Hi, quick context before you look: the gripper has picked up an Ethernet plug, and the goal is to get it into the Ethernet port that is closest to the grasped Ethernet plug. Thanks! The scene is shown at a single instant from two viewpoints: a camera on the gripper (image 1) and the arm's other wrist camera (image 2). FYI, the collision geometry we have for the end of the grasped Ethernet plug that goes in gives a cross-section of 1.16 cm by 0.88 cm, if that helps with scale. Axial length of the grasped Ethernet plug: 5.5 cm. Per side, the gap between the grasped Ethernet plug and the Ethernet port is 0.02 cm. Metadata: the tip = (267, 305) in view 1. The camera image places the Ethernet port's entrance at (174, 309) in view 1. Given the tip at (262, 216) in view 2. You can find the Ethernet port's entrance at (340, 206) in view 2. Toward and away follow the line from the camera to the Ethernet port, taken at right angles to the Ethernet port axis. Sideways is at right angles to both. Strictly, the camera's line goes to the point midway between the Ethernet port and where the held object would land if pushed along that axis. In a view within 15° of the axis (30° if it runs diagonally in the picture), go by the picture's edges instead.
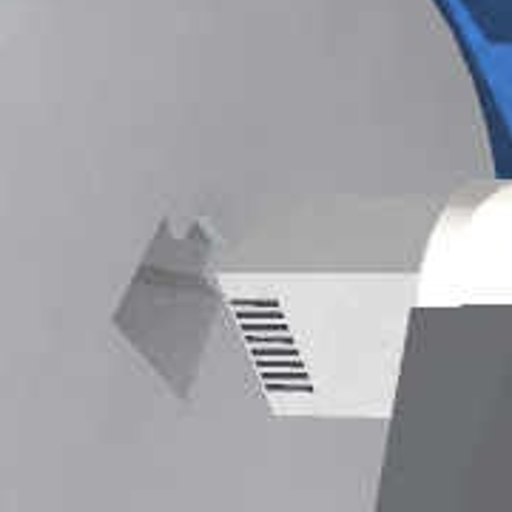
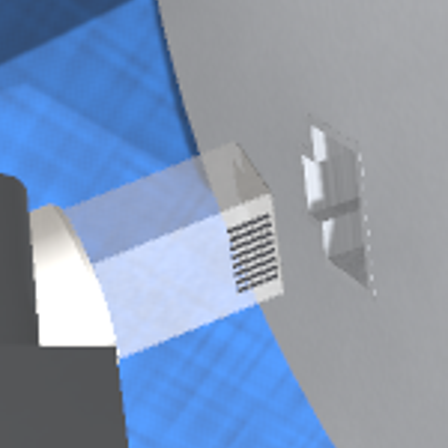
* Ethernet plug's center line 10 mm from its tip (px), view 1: (401, 305)
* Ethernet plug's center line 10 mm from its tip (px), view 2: (145, 263)
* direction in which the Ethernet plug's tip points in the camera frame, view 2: [0.93, -0.37, 0.01]
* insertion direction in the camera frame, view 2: [0.94, -0.31, 0.15]
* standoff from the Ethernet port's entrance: 6.0 mm
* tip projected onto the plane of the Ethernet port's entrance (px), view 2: (330, 194)
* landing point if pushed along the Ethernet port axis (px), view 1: (189, 290)

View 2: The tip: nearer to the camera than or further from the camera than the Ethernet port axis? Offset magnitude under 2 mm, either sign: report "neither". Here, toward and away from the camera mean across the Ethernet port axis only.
neither

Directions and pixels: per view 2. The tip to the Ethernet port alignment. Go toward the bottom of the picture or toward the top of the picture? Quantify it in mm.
1.2 mm down

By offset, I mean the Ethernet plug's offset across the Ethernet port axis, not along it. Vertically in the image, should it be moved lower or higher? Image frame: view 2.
Lower

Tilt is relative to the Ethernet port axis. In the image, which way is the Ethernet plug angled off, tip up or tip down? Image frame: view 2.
Tip up

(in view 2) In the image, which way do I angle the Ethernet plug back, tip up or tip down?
Tip down

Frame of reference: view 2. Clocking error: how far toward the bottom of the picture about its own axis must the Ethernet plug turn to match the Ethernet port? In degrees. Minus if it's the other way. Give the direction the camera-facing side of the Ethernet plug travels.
-19

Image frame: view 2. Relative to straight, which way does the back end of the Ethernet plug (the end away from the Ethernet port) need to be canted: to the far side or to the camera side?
Camera side

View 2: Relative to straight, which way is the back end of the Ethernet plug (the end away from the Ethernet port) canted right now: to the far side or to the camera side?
Far side
